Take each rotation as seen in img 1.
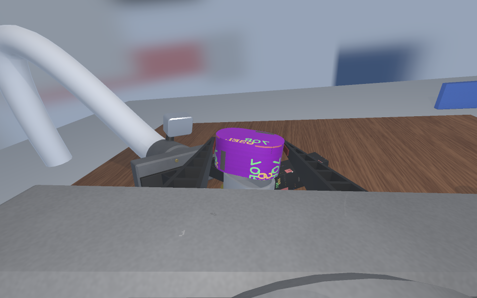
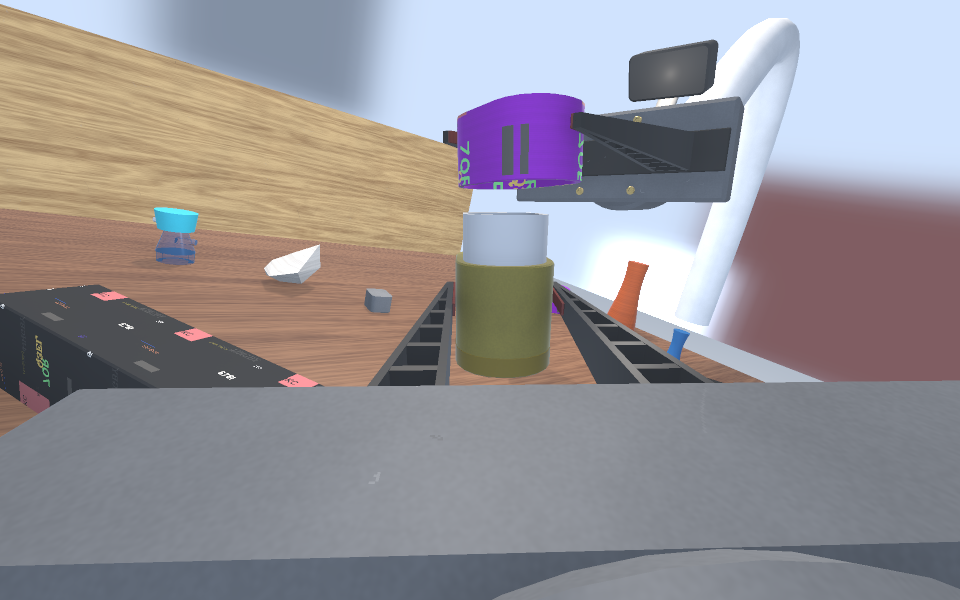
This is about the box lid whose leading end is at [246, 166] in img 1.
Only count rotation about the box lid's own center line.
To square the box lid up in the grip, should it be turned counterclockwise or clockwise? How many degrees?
counterclockwise, 18°

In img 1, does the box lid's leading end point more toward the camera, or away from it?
away
